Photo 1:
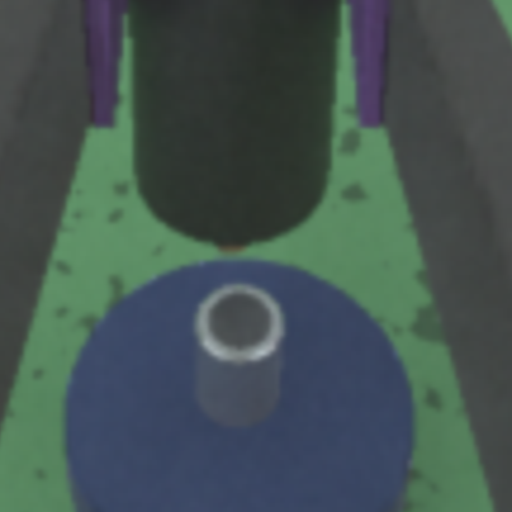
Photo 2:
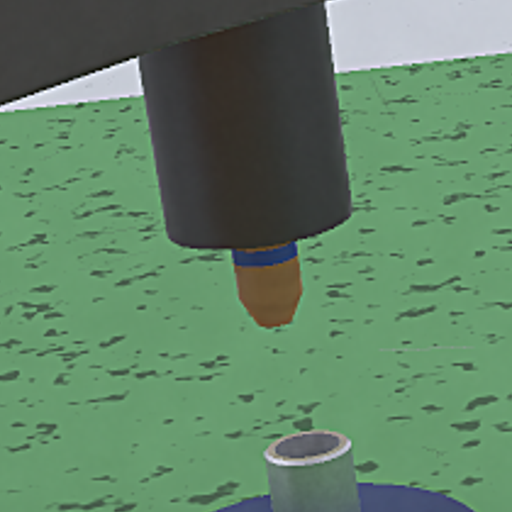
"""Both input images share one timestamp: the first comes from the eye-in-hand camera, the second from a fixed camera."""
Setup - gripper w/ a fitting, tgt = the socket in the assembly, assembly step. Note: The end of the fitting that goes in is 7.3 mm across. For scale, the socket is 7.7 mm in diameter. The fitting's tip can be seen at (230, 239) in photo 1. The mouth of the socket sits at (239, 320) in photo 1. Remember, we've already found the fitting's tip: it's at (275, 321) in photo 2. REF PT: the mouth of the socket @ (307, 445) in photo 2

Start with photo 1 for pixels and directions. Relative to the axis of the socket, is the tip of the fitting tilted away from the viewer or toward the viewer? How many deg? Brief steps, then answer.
If it were straight, the fitting would be seen about 39° from end-on
It's seen about 39° from end-on
Its rear end leans 39 - 39 = 0°
Final answer: 0 degrees
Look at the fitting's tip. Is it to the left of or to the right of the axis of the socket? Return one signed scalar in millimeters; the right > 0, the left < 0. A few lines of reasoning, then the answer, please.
Tip at (230, 239), socket at (239, 320)
Gap along the axis ≈ 15.2 mm
Pushed straight in, it lands at (228, 327)
Its miss has a component of 11.2 px to the left
Scale that way ≈ 8.62 px/mm
Offset = 11.2 / 8.62 = 1.3 mm
Final answer: -1.3
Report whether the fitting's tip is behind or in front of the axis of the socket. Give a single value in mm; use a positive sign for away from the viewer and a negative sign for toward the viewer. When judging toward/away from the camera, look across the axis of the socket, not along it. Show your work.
Photo 1: tip at (230, 239), socket at (239, 320)
Photo 2: tip at (275, 321), socket at (307, 445)
Let g be the gap along the axis, d the offset away from photo 1's camera, and s the offset to the right in photo 1
s ≈ -1.3 mm
In photo 1 it looks 8.2 mm out along the axis: 0.59 g + 0.81 d = 8.2
In photo 2 it looks 14.4 mm out along the axis: 0.93 g + 0.2 d - 0.29 s = 14.4
Solving: g = 15.3 mm, d = -1.0 mm
Final answer: -1.0
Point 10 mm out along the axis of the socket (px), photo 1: (241, 263)
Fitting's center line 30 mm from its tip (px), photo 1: (234, 37)
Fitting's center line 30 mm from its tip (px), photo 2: (235, 60)
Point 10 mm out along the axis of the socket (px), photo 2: (295, 364)
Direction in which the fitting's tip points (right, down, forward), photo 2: [0.10, 0.92, 0.38]
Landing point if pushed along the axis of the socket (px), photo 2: (293, 445)
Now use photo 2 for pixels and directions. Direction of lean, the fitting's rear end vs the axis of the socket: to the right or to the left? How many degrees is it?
0 degrees
